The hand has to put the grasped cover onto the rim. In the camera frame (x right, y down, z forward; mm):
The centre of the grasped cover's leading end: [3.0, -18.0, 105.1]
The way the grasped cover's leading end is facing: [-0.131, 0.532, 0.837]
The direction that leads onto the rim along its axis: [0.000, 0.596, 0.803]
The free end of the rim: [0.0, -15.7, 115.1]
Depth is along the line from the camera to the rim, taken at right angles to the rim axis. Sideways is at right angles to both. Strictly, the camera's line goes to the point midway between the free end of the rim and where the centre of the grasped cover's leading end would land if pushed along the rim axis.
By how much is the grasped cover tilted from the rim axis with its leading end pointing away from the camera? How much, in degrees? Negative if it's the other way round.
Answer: 4

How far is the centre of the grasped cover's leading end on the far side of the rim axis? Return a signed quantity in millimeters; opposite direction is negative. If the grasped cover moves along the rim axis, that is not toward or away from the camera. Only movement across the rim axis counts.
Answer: -4.1

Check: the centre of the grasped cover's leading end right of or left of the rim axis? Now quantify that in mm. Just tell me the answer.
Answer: right, 3.1 mm

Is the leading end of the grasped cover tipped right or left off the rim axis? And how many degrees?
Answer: left, 8 degrees
